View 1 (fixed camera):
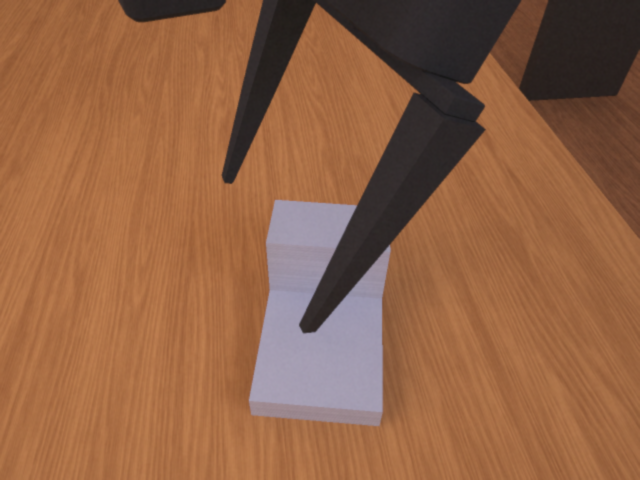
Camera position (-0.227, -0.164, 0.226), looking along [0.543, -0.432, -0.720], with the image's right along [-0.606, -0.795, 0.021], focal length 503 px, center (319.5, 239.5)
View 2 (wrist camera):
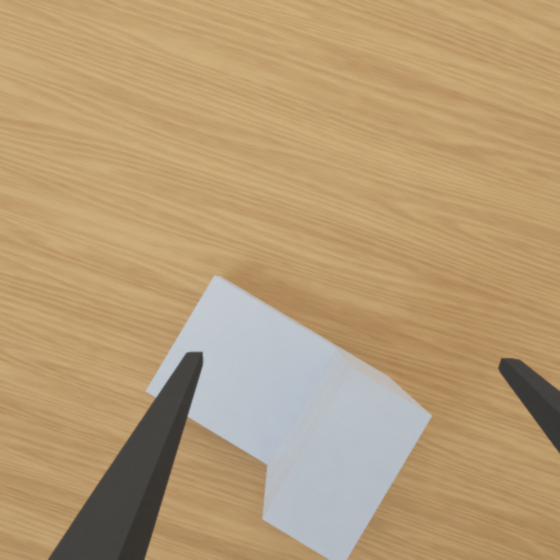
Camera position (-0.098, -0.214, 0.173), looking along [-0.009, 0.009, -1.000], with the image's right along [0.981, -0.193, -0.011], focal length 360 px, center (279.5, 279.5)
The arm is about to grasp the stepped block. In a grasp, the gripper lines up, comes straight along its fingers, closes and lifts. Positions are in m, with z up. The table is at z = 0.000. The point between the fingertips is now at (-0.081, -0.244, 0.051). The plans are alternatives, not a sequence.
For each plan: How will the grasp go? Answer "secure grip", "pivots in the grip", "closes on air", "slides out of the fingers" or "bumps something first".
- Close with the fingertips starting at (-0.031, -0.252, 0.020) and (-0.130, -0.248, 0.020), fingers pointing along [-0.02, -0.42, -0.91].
slides out of the fingers
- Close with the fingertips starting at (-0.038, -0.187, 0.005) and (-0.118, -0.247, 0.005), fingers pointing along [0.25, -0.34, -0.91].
bumps something first
